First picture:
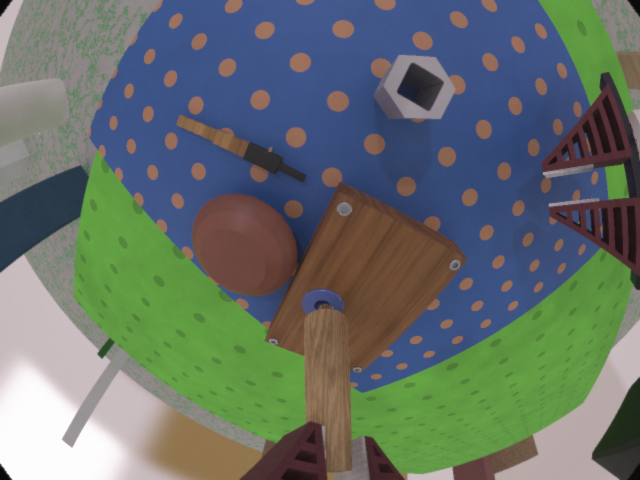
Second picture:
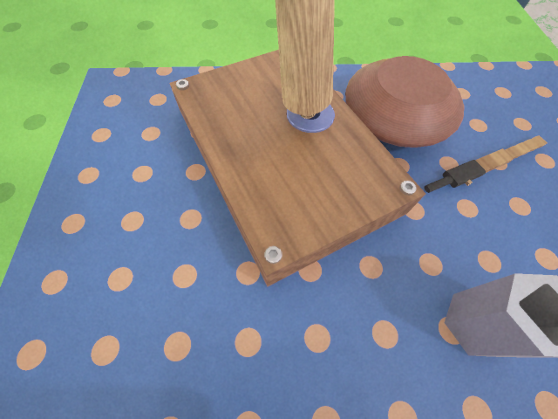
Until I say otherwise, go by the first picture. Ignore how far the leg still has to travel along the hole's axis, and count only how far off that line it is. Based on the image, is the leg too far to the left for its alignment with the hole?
No
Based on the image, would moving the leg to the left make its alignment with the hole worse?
No
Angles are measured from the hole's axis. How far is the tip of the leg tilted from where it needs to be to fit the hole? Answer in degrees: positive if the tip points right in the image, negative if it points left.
-7°
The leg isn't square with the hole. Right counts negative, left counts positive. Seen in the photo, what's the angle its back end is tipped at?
-7°
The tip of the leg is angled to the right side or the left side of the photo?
It is angled to the left side.
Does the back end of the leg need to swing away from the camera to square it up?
No
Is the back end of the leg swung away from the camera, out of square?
Yes
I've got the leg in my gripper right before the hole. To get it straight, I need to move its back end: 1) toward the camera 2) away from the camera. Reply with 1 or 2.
1
